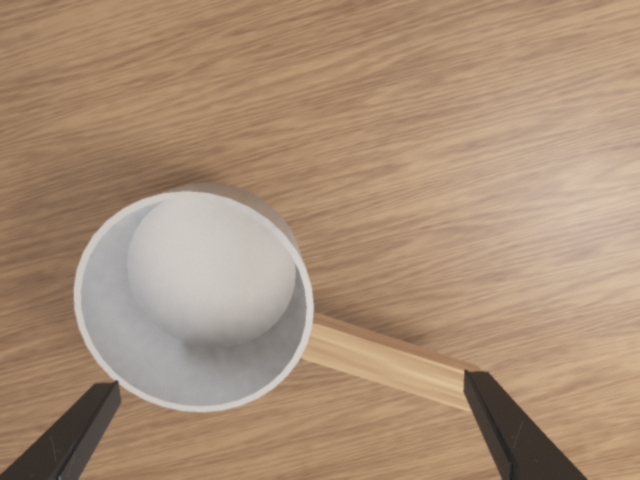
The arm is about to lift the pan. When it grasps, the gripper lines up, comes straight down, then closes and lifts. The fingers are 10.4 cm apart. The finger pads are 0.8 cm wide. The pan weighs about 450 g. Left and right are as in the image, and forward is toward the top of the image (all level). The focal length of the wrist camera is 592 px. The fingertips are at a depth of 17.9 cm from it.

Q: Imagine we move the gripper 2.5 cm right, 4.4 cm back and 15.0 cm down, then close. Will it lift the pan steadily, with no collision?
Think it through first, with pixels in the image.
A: Open fingertips: (255, 315) and (439, 310)
Their height above the table: 3.1 cm
Way in: clear.
The fingers overlap it by 2.7 cm from their tips.
Width at the pads: 3.5 cm
Once gripped, the pads press on it about 15° from head-on.
Weight: about 450 g
Center of mass: (218, 287), 5.9 cm horizontally from the middle of where it's gripped
That's more twist than the pads can resist.
Answer: No

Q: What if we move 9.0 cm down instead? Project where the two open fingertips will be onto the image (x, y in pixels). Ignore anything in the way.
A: (183, 283) and (415, 275)

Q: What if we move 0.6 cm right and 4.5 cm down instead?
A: (173, 325) and (449, 317)

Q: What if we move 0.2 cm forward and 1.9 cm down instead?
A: (138, 355) and (449, 345)

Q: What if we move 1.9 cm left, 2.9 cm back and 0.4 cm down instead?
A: (73, 463) and (394, 453)
